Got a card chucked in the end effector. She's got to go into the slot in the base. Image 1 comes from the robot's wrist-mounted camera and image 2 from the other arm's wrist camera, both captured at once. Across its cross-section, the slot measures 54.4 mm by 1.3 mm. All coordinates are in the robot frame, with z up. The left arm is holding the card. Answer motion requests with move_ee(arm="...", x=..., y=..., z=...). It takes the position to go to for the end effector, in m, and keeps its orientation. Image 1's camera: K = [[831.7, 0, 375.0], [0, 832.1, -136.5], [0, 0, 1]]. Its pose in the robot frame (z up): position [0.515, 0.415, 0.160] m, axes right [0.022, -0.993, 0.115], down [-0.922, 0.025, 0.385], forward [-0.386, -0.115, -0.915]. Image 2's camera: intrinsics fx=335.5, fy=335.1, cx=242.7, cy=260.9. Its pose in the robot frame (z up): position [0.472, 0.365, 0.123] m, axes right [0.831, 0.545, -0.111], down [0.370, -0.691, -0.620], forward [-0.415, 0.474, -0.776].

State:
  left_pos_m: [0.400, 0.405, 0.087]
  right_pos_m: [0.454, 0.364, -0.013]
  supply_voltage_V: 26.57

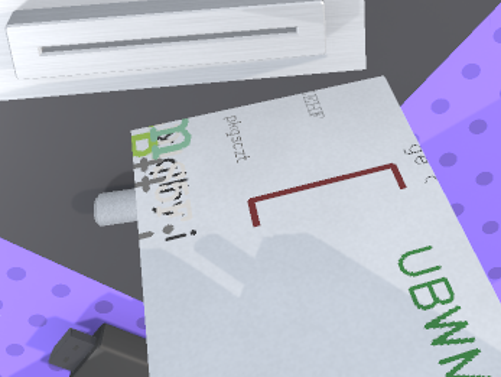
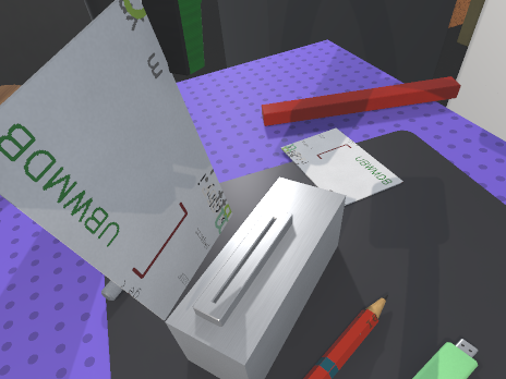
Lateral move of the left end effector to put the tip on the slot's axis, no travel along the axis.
move_ee(arm="left", x=0.409, y=0.425, z=0.087)
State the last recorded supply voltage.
26.57 V
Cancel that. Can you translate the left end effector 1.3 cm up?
move_ee(arm="left", x=0.400, y=0.405, z=0.100)
